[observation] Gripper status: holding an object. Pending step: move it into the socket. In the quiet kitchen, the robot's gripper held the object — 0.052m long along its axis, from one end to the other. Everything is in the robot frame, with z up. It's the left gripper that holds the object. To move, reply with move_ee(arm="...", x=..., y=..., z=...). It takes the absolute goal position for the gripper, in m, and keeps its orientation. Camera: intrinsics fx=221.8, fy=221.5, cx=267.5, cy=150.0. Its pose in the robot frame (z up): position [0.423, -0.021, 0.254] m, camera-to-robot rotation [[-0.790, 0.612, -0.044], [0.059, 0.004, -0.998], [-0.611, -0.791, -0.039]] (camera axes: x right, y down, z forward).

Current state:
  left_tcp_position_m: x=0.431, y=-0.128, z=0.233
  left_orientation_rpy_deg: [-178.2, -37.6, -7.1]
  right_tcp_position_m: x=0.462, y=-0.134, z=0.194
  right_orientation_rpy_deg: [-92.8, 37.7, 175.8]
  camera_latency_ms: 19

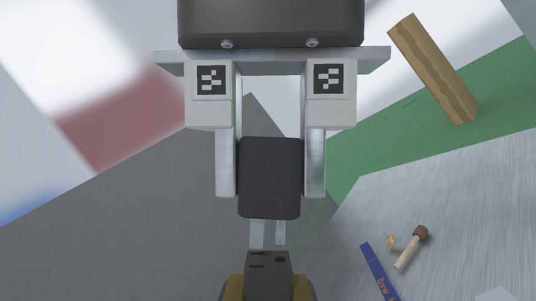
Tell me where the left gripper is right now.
x=0.431, y=-0.128, z=0.233
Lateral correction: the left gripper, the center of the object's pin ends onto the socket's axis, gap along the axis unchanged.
move_ee(arm="left", x=0.431, y=-0.126, z=0.233)
